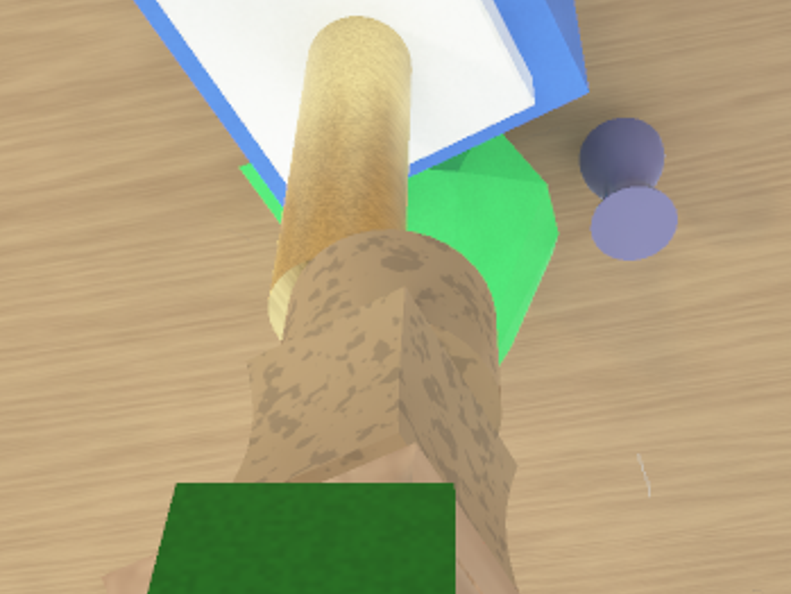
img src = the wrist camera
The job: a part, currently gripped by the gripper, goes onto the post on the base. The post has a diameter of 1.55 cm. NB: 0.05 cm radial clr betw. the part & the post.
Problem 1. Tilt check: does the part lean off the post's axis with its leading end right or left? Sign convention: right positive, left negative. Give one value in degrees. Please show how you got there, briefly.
Leading end at (392, 322)
20 mm back along its center line: (385, 427)
If it were straight, that would be at (386, 443)
The difference has a component of 2.4 px left
At about 9.8 px/mm, that's 2.4 / 9.8 = 0.2 mm
Its rear end leans asin(0.2 / 20) = 1° that way, so its leading end points right
Final answer: 1
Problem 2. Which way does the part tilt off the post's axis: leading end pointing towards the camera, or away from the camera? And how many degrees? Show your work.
Leading end at (392, 322)
20 mm back along its center line: (385, 427)
If it were straight, that would be at (386, 443)
The difference has a component of 15.3 px towards the camera
At about 7.16 px/mm, that's 15.3 / 7.16 = 2.1 mm
Its rear end leans asin(2.1 / 20) = 6° that way, so its leading end points away from the camera
Final answer: 6° away
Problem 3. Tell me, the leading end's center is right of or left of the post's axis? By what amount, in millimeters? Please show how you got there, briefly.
Leading end at (392, 322), post at (336, 313)
Gap along the axis ≈ 1.3 mm
Pushed straight on, it lands at (392, 315)
Its miss has a component of 56.3 px right
Scale that way ≈ 8.75 px/mm
Offset = 56.3 / 8.75 = 6.4 mm
Final answer: 6.4 mm right
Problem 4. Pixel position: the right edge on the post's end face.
(403, 318)
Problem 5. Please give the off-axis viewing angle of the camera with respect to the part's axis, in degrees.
32
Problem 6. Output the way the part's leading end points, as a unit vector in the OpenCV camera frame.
[0.00, -0.64, 0.77]
